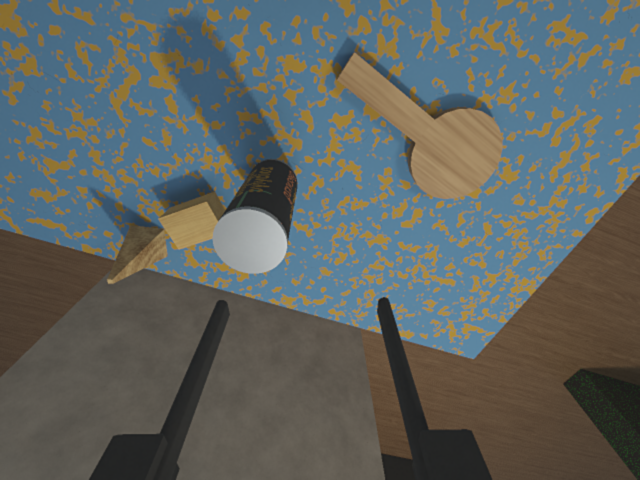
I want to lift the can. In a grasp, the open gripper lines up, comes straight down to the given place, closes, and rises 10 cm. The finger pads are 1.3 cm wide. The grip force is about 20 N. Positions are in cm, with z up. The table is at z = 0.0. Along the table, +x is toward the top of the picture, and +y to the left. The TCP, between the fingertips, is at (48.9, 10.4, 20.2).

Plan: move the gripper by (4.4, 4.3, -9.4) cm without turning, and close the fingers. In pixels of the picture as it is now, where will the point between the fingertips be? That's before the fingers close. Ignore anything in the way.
(246, 171)

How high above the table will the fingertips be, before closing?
10.8 cm

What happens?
The fingers miss it, and close on air.
